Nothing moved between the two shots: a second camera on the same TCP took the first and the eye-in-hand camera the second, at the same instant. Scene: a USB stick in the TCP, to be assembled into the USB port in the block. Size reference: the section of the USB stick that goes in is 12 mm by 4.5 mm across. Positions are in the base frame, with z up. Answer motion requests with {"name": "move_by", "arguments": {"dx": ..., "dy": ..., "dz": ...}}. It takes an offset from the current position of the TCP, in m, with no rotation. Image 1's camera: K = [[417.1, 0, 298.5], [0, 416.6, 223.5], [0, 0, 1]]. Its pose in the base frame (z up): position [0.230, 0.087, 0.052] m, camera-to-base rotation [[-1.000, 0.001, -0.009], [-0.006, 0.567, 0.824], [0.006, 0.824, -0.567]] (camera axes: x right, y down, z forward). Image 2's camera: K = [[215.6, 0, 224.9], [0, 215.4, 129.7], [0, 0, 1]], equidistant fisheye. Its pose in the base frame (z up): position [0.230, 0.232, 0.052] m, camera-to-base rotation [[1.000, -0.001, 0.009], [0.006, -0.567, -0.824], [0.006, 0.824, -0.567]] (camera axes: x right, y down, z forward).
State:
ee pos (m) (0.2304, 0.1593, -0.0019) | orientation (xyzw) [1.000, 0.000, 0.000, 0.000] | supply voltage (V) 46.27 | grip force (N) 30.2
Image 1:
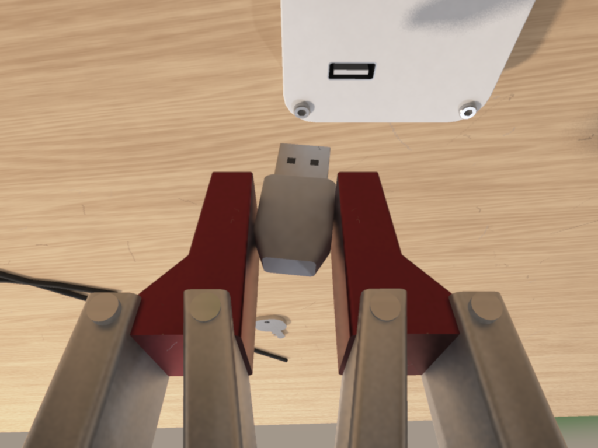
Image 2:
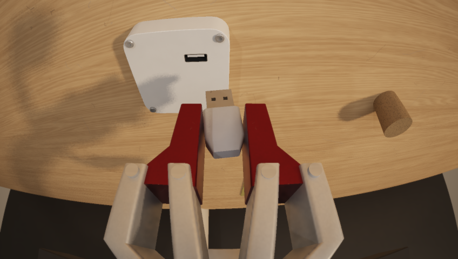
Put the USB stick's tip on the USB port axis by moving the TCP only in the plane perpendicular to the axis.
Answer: {"name": "move_by", "arguments": {"dx": -0.0133, "dy": -0.0011, "dz": 0.0000}}

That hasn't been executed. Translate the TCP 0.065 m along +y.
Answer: {"name": "move_by", "arguments": {"dx": 0.0000, "dy": 0.0650, "dz": 0.0000}}
